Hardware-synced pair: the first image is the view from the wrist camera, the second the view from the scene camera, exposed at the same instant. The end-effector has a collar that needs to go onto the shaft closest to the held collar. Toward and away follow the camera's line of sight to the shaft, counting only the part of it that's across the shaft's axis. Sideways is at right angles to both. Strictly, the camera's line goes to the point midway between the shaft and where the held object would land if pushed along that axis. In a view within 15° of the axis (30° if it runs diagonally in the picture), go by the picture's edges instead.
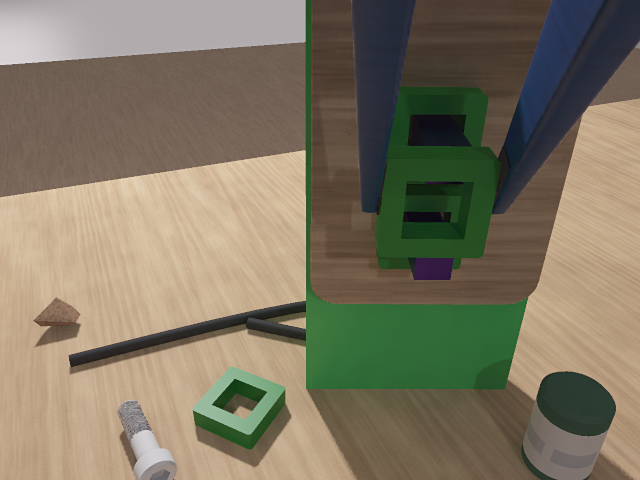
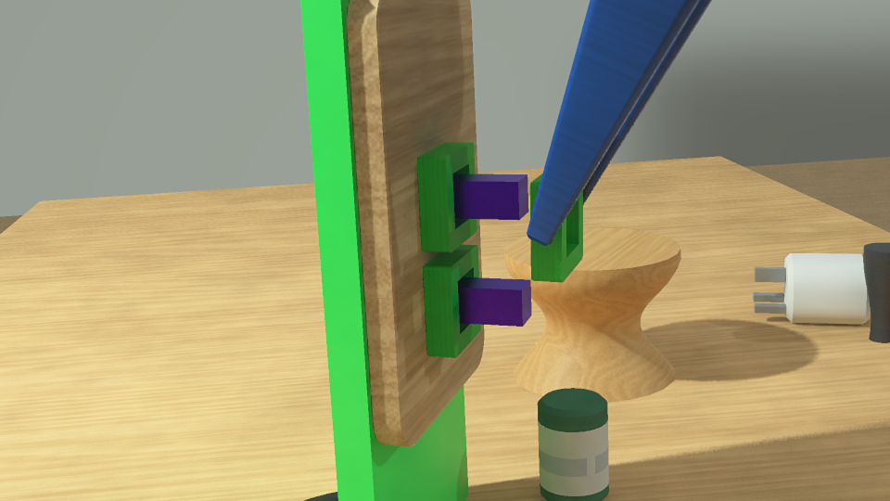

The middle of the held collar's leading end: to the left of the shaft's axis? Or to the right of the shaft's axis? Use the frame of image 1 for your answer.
Left
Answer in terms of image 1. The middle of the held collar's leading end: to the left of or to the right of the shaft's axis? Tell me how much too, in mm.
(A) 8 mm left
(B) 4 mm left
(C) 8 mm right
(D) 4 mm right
A
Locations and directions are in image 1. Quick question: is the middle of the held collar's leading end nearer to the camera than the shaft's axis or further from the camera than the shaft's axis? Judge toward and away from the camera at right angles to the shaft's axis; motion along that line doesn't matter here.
Further
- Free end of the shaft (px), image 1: [448, 165]
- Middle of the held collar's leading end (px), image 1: [430, 195]
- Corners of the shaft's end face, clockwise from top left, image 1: [430, 145], [472, 145], [465, 184], [425, 184]
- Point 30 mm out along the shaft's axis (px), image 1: [473, 211]
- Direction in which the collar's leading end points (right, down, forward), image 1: [0.00, -0.52, 0.85]
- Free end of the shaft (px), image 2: [523, 197]
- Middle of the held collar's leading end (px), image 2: [542, 221]
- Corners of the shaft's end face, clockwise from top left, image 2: [518, 181], [527, 174], [528, 211], [519, 220]
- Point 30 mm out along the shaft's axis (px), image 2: [616, 198]
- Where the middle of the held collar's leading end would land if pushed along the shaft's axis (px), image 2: [519, 220]
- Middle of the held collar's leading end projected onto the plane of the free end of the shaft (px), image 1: [426, 184]
